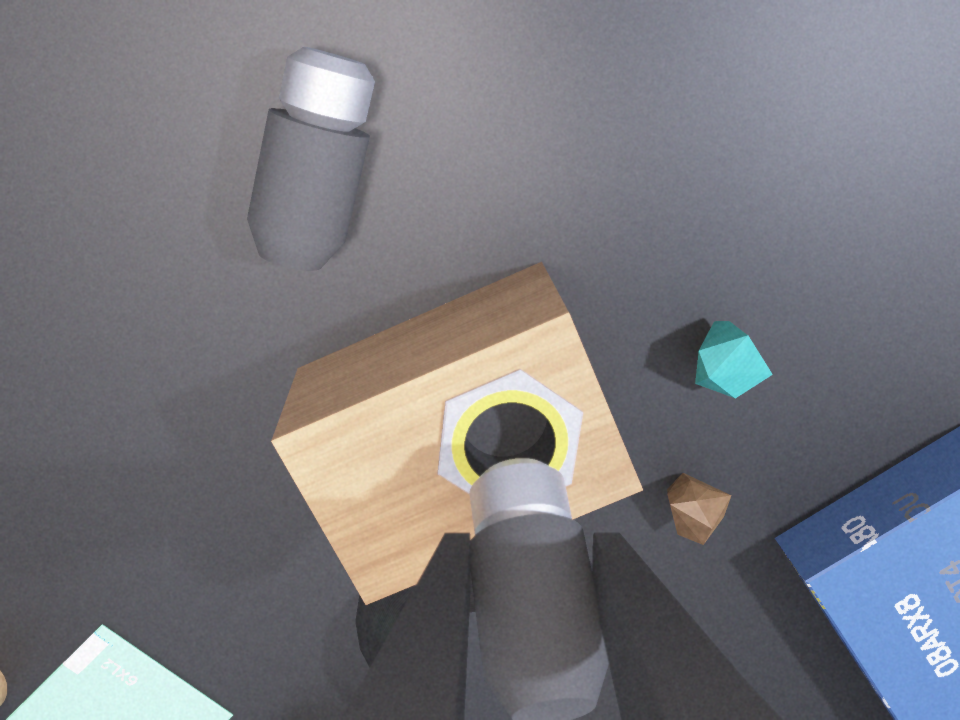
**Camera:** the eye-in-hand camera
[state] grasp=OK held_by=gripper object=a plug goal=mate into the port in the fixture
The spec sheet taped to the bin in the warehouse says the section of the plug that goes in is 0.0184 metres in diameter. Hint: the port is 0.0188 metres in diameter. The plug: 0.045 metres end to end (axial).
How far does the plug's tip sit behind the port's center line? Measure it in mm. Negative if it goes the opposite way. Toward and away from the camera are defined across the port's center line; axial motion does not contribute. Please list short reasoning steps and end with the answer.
Leading end at [514, 475], port at [510, 444]
Gap along the axis ≈ 10.1 mm
Pushed straight in, it lands at [510, 452]
Its miss has a component of 7.9 px away from the viewer
Scale that way ≈ 4.44 px/mm
Offset = 7.9 / 4.44 = 1.8 mm
=> +1.8

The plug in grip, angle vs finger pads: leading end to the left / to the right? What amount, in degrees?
7° left

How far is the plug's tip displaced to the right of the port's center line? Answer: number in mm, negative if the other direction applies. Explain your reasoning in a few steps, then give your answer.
Leading end at [514, 475], port at [510, 444]
Gap along the axis ≈ 10.1 mm
Pushed straight in, it lands at [510, 452]
Its miss has a component of 1.9 px to the left
Scale that way ≈ 4.91 px/mm
Offset = 1.9 / 4.91 = 0.4 mm
=> -0.4

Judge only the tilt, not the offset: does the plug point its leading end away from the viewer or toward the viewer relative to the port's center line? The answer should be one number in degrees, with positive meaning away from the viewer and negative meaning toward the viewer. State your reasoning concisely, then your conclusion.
Leading end at [514, 475]
30 mm back along its center line: [539, 625]
If it were straight, that would be at [533, 560]
The difference has a component of 83.0 px away from the viewer
At about 5.04 px/mm, that's 83.0 / 5.04 = 16.5 mm
Its back end leans asin(16.5 / 30) = 33° that way, so its leading end points toward the viewer
=> -33
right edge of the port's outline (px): [555, 434]
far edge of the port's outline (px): [518, 485]
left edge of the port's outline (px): [465, 454]
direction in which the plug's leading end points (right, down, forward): [-0.13, -0.79, 0.59]
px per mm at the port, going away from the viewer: 4.5
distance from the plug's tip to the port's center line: 1.8 mm
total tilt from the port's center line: 33°
